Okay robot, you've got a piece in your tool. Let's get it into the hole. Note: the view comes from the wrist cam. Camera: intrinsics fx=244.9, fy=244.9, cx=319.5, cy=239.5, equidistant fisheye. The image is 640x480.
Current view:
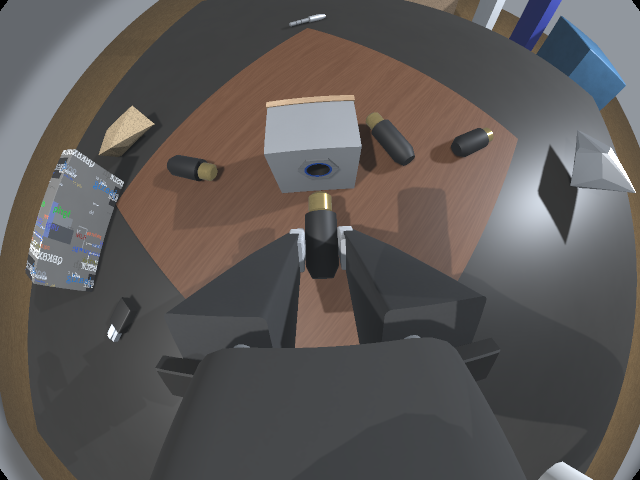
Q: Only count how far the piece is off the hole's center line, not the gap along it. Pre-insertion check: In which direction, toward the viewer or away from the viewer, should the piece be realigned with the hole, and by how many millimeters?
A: Toward the viewer, 4.5 mm
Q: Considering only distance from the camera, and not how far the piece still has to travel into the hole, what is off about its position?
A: It is too far from the camera
